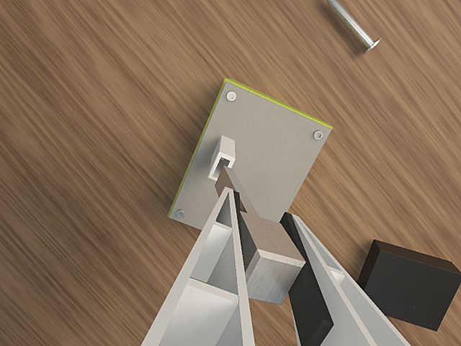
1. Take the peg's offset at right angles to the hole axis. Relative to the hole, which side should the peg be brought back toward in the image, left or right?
Left
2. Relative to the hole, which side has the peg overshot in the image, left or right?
Right
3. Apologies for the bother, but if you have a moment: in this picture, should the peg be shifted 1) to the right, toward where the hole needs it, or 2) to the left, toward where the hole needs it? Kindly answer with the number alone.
2
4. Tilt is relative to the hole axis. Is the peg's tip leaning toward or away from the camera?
It's leaning toward the camera.
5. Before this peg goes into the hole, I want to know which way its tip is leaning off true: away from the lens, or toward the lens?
Toward the lens
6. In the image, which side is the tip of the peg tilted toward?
Left
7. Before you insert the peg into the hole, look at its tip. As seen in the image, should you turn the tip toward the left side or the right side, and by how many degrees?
The right side, 12 degrees
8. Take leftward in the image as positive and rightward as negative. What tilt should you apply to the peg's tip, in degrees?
-12°
